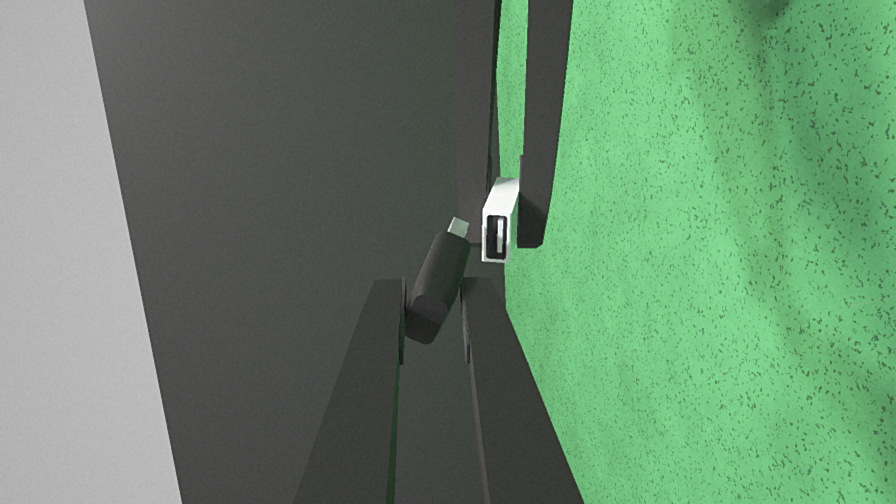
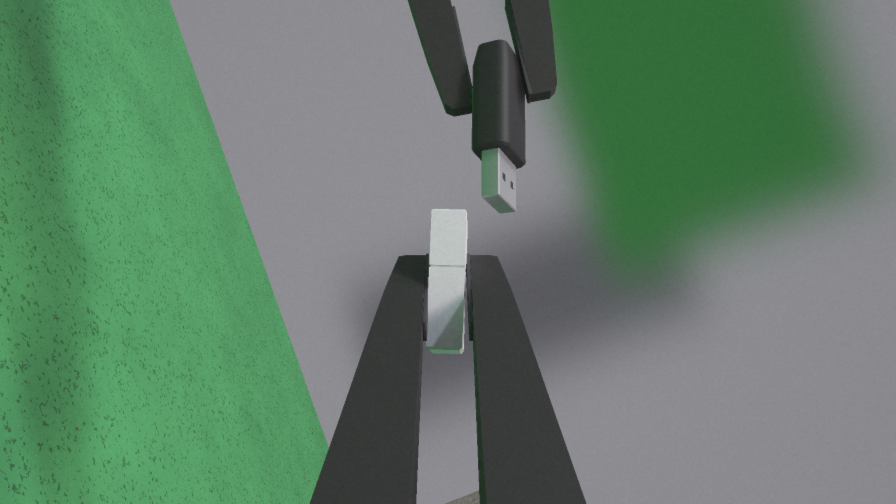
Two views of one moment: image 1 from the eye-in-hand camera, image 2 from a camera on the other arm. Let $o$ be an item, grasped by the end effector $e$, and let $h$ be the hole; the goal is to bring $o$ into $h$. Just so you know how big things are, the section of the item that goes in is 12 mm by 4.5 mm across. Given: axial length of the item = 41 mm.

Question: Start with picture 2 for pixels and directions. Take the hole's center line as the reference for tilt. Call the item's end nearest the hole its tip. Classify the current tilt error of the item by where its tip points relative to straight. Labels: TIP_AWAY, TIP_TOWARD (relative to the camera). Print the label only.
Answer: TIP_TOWARD
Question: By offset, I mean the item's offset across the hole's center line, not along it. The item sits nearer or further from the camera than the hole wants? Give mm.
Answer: Nearer, 1 mm.
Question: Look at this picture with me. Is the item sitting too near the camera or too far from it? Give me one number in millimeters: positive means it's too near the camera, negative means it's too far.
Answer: +1 mm
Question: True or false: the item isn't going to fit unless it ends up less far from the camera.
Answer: False
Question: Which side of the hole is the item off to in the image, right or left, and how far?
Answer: Right, 11 mm
